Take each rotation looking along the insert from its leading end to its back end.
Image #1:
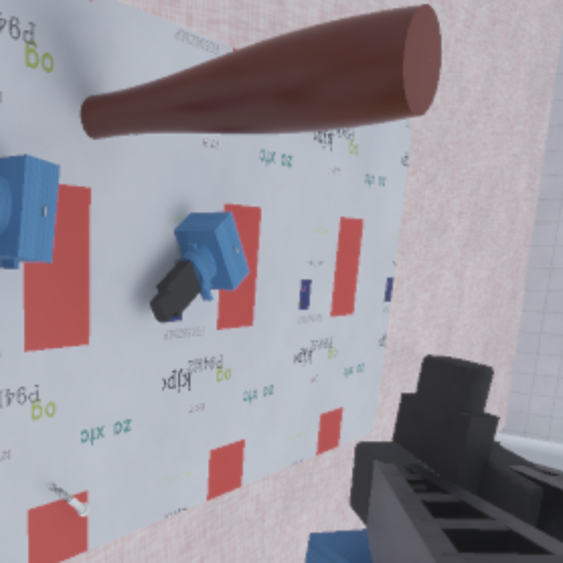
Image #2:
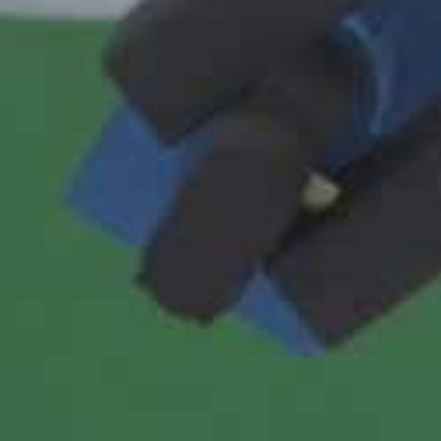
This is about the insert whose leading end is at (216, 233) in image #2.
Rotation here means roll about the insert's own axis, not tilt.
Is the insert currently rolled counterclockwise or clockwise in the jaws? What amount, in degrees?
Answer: 21° counterclockwise
